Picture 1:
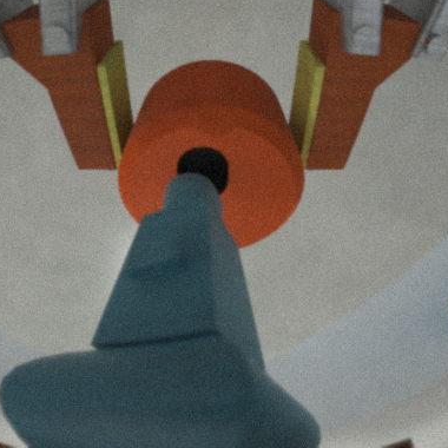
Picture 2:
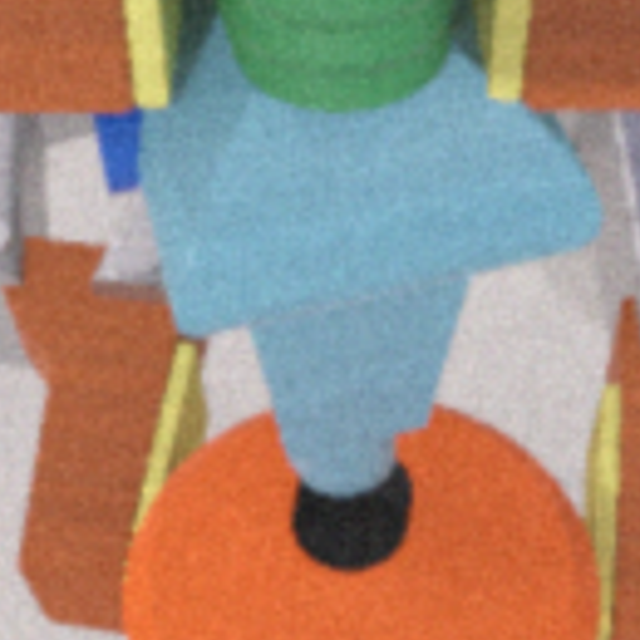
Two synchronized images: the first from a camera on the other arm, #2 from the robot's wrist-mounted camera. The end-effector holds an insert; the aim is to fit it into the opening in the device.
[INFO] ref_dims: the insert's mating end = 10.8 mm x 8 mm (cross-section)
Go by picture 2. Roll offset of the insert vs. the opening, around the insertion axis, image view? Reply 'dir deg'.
ccw 23.6
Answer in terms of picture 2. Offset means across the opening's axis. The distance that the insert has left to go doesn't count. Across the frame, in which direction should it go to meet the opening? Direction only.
right
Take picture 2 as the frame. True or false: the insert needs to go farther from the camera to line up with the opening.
False
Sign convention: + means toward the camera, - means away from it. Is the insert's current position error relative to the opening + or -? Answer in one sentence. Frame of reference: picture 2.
The error is -.
